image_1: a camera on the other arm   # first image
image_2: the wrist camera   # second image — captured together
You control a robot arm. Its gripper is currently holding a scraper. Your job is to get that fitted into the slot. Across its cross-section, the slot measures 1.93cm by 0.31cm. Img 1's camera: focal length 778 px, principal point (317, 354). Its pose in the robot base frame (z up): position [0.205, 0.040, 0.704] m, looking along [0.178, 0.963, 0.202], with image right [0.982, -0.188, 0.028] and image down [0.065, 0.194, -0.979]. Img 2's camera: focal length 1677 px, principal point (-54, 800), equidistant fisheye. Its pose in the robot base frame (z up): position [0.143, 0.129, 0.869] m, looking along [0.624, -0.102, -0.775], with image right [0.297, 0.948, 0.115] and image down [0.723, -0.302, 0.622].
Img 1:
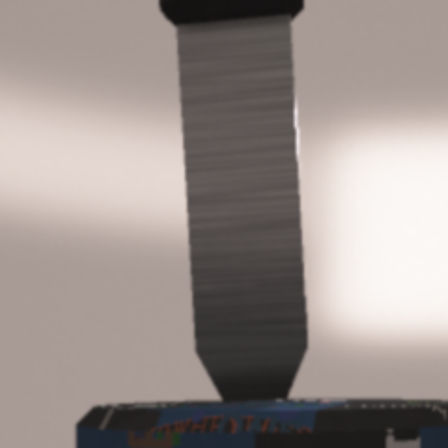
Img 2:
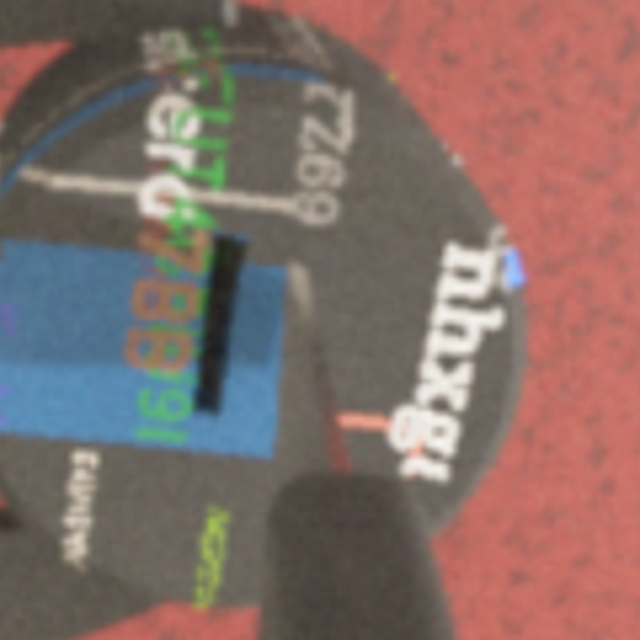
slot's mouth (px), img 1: (251, 404)
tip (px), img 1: (255, 400)
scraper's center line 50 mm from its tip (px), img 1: (236, 73)
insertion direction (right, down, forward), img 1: [0.01, 1.00, -0.03]
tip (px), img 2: (285, 325)
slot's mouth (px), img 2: (217, 327)
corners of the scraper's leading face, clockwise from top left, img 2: (285, 278), (292, 278), (285, 372), (278, 372)
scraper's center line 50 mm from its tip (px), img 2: (324, 553)
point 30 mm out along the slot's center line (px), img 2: (247, 460)
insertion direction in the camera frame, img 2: [0.06, -0.61, 0.79]
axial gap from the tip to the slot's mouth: 0.4 mm
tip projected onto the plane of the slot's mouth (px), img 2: (285, 324)
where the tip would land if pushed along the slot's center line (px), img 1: (255, 402)
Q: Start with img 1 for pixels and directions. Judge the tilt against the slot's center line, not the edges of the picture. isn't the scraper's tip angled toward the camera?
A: no
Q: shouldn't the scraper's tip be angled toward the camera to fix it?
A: yes
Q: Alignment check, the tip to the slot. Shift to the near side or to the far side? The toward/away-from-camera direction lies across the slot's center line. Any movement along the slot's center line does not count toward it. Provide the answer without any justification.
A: near side
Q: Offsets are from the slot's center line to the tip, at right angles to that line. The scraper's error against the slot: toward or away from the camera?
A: Away
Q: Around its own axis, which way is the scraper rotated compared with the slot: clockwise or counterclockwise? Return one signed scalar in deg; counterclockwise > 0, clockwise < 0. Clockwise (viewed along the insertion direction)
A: 4.5
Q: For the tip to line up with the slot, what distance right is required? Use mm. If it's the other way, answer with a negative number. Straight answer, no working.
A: -0.6
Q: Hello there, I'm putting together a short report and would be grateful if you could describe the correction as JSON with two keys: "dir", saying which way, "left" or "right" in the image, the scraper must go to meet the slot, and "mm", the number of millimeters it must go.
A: {"dir": "left", "mm": 0.6}
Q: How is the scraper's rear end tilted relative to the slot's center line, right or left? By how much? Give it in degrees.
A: left, 2.9°
